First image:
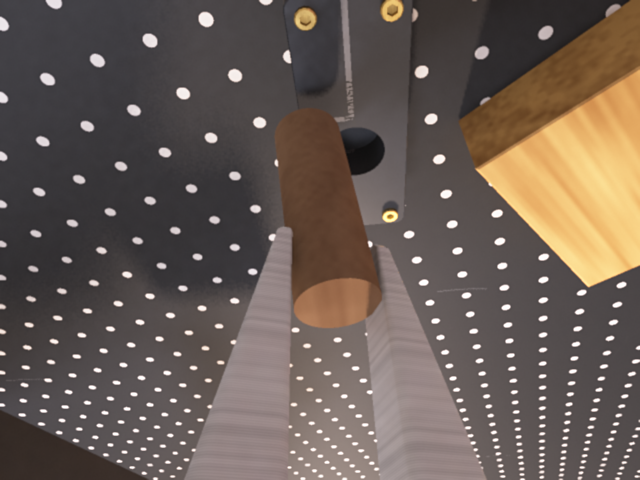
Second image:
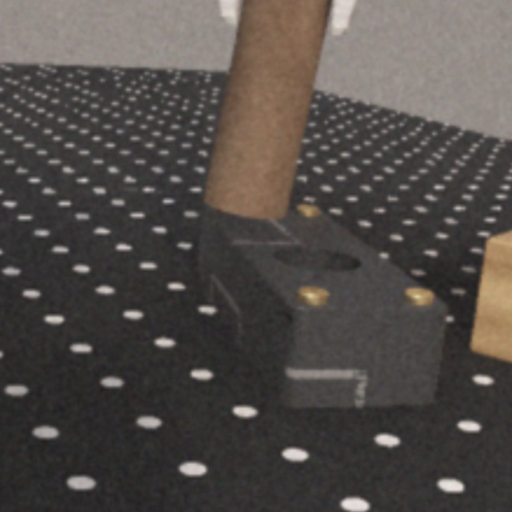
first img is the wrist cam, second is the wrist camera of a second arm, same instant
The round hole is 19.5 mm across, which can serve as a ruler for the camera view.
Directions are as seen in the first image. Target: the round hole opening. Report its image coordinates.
(354,152)
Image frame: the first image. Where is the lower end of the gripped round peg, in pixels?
(307,136)
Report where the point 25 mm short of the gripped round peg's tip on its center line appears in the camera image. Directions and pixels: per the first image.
(318,195)
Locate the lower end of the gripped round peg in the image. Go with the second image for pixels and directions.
(244,206)
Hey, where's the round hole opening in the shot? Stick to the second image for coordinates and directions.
(317,259)
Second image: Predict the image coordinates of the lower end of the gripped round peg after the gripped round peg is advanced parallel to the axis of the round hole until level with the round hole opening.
(241,241)
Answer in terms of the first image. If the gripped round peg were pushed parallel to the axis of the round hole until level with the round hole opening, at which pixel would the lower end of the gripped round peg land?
(307,120)
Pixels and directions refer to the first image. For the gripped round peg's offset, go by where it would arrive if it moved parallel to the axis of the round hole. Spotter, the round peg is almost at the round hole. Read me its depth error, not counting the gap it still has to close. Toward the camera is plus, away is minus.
+14 mm
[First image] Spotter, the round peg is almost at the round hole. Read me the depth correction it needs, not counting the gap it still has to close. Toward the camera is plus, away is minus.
-14 mm
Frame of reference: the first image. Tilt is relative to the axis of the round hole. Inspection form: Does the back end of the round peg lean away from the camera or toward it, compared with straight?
The back end leans 2° away from the camera.
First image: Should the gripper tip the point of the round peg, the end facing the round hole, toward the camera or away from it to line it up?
Away from it
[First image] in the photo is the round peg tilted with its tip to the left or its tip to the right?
left
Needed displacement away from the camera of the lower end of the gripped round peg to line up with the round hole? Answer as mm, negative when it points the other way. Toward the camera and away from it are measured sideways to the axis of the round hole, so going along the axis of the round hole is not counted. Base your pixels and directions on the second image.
-9
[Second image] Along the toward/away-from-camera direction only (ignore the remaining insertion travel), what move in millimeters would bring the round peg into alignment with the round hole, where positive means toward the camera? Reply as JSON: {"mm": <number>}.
{"mm": 9}
